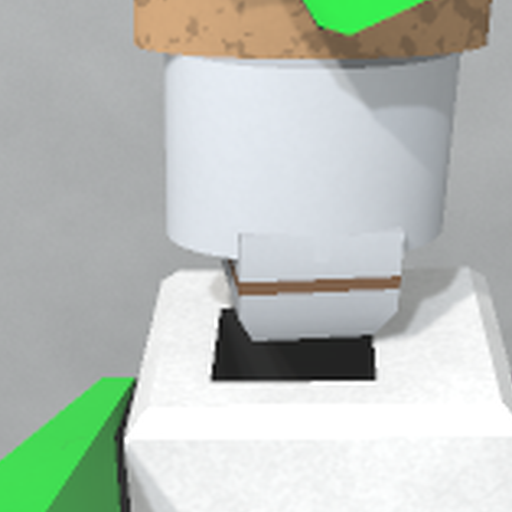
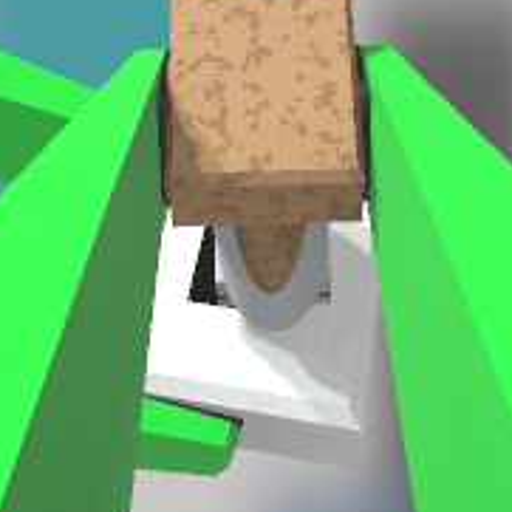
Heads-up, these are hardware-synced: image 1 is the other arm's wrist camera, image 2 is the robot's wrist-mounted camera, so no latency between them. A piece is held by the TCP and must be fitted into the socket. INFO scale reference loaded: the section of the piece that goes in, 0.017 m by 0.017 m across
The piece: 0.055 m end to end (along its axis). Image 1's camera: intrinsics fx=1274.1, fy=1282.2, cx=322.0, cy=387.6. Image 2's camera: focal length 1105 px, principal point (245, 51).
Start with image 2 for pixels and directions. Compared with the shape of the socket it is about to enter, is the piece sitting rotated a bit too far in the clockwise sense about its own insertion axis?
No

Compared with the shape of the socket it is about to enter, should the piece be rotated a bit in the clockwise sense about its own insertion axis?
Yes

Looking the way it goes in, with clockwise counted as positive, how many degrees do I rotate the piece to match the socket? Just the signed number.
+11

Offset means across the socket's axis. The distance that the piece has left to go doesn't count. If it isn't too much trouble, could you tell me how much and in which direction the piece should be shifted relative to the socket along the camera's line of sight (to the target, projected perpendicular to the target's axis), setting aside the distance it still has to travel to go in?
1.7 mm away from the camera

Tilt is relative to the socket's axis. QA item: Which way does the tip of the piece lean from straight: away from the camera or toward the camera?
The tip leans 3° away from the camera.

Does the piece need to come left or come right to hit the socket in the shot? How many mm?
Left, 3.8 mm

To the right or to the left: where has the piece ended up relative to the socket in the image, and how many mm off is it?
To the right, 3.8 mm
